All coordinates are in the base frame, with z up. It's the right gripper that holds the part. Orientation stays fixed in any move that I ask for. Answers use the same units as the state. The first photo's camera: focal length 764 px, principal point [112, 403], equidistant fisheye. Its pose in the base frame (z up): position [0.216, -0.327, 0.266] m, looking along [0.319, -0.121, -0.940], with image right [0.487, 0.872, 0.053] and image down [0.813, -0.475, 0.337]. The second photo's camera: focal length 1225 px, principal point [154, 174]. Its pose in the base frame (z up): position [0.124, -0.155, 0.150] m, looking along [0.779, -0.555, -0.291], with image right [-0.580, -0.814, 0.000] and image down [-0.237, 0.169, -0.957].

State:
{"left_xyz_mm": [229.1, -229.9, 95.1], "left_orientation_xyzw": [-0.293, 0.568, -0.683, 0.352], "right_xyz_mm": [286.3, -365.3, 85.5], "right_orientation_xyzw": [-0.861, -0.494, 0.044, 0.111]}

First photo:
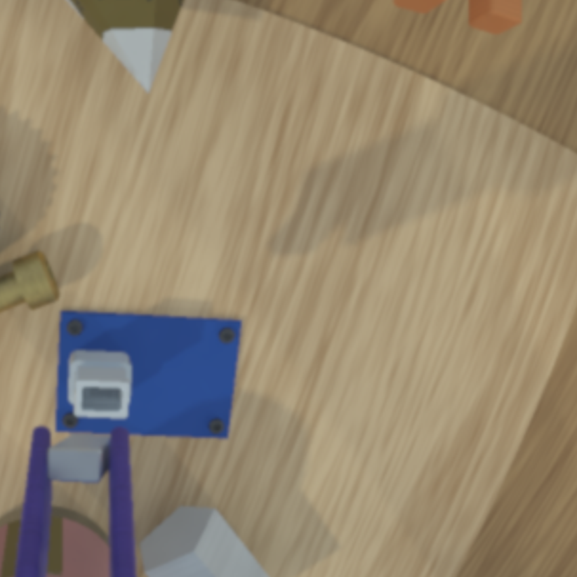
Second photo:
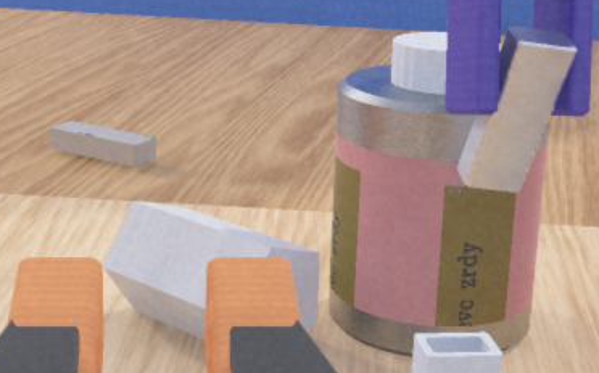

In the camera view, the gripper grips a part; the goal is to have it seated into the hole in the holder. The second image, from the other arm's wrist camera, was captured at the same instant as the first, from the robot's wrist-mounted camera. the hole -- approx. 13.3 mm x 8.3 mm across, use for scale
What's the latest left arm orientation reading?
[-0.293, 0.568, -0.683, 0.352]
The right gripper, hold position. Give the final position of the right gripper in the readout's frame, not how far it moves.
[286.3, -365.3, 85.5]
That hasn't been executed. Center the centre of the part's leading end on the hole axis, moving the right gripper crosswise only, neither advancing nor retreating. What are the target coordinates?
[287.6, -361.2, 85.5]
